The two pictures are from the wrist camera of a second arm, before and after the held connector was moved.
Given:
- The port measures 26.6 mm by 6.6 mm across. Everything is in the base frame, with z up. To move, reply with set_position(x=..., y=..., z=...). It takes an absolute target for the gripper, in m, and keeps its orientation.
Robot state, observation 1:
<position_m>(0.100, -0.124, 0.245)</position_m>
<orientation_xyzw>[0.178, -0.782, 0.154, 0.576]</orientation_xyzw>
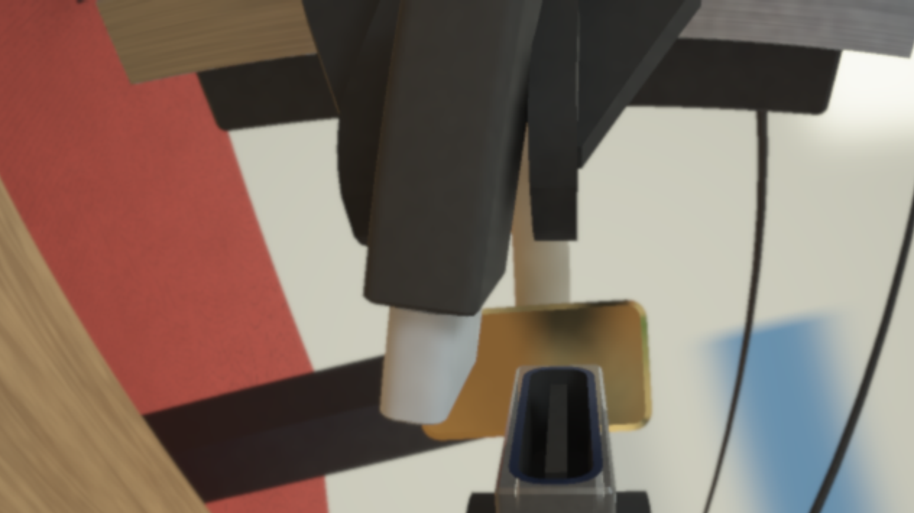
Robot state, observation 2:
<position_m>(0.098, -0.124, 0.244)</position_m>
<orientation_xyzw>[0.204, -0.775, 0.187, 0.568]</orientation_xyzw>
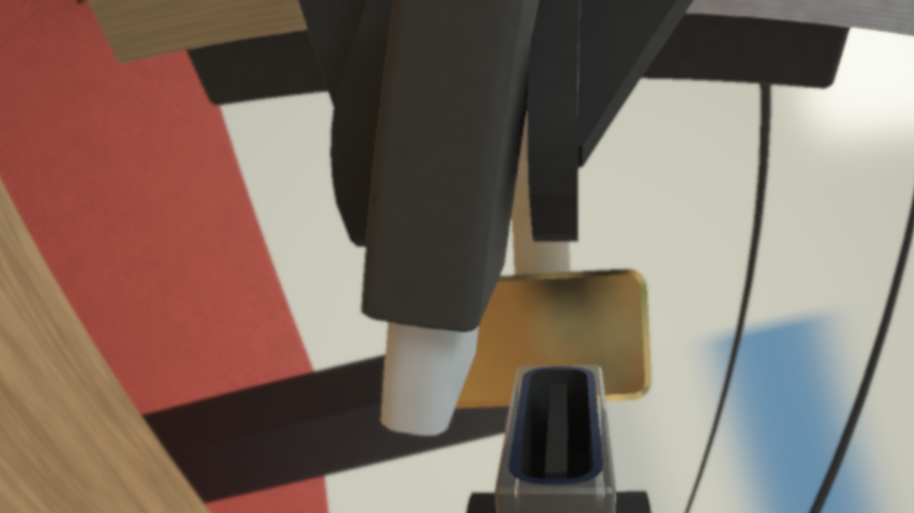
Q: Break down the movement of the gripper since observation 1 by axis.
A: (-0.002, 0.000, -0.001)
